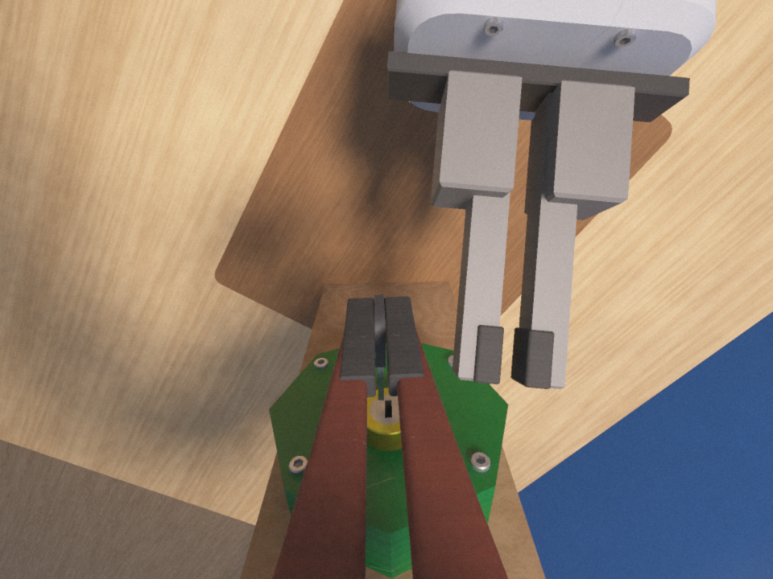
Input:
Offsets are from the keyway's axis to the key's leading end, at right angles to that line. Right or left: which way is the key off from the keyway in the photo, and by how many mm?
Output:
Left, 2.6 mm
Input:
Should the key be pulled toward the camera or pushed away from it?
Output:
pulled
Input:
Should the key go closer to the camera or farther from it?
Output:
Closer
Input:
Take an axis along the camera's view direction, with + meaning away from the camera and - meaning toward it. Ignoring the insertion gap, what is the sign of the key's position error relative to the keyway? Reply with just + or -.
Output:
+
